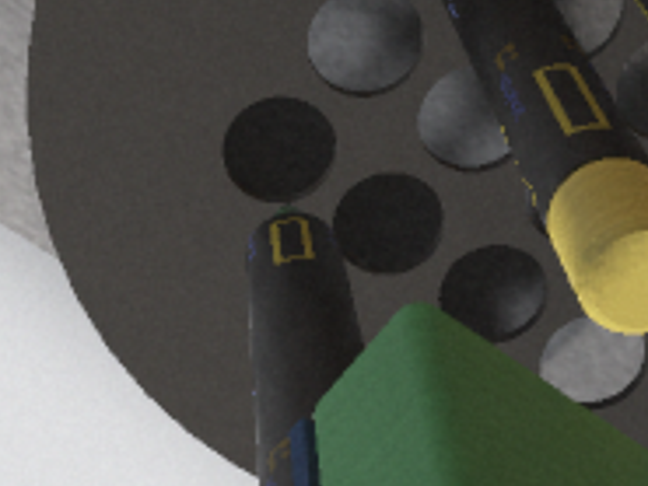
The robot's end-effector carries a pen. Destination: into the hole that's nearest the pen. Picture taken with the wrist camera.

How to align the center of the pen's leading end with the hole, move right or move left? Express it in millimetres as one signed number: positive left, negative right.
0
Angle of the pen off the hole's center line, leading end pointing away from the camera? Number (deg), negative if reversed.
10
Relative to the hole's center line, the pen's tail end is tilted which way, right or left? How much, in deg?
1° left
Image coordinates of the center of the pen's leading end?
[286, 206]
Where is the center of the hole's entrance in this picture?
[279, 150]
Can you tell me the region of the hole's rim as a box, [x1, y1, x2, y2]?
[222, 96, 337, 203]
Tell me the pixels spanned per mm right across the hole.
7.8
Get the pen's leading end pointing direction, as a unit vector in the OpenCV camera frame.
[-0.01, -0.30, 0.95]
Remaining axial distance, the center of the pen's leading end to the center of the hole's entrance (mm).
19 mm
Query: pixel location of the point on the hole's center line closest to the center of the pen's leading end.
[291, 209]
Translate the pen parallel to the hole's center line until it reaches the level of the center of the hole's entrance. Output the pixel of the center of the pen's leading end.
[275, 147]
